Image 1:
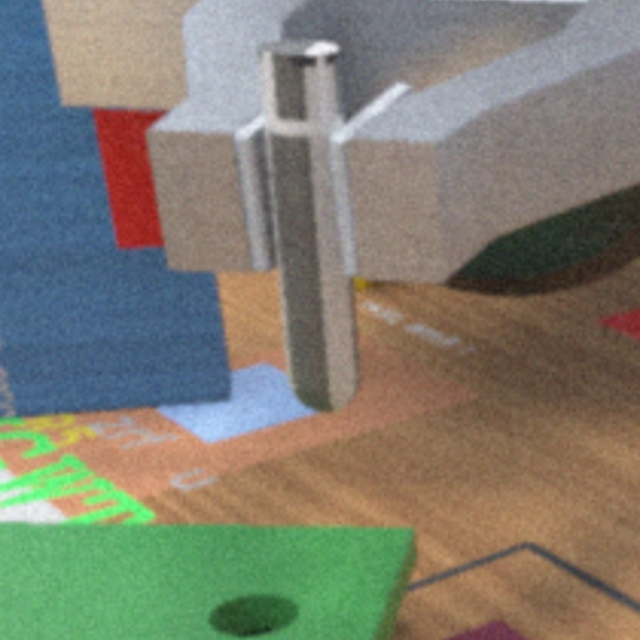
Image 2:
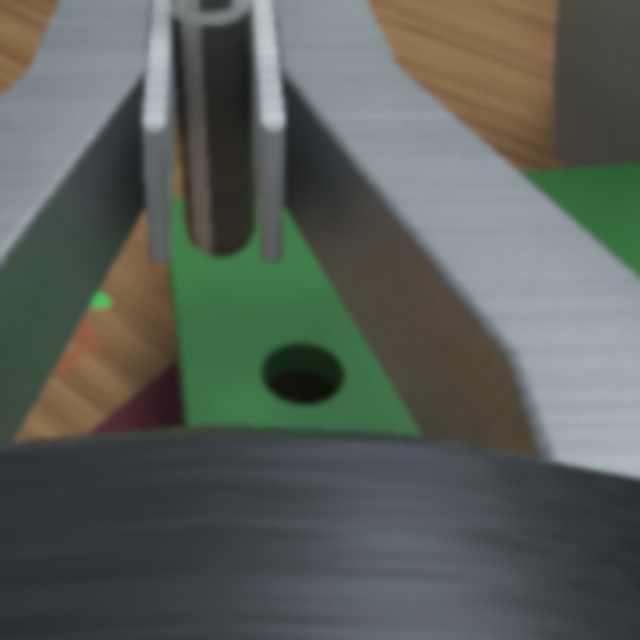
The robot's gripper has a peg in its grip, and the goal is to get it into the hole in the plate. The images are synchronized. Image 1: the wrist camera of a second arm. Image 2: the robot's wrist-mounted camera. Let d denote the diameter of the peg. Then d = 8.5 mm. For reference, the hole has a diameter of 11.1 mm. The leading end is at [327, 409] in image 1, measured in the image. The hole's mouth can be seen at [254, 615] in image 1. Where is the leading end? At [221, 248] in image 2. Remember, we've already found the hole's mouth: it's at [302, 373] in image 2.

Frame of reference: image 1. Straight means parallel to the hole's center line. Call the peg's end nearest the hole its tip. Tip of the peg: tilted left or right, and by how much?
Left by 2.2°
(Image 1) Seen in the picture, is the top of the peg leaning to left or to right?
right
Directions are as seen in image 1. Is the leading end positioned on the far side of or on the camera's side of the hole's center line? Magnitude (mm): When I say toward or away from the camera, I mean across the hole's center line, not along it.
1.5 mm to the far side
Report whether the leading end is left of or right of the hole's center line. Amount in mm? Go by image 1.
12.0 mm right
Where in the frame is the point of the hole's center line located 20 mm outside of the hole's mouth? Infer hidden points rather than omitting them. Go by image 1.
[231, 470]
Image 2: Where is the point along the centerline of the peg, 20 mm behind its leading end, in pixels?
[214, 109]
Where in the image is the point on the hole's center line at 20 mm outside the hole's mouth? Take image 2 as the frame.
[306, 254]
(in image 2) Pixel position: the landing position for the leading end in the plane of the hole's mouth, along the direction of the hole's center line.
[223, 408]
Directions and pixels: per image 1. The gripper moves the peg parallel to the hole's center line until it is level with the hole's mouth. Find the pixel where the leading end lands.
[349, 597]
